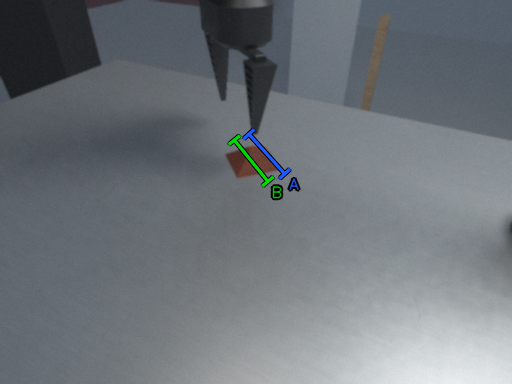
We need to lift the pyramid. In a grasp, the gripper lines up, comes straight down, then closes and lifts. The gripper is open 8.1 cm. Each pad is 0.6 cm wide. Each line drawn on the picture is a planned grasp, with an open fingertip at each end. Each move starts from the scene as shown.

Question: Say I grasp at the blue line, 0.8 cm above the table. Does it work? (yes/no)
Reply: no

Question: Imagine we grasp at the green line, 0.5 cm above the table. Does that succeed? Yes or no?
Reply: No

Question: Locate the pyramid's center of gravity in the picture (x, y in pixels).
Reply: (252, 157)
